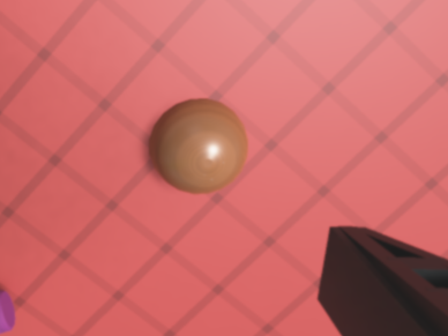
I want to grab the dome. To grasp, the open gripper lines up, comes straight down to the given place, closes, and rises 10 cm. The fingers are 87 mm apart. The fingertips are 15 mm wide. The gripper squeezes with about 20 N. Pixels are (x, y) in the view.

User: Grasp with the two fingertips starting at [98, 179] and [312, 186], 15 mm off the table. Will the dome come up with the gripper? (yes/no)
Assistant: no
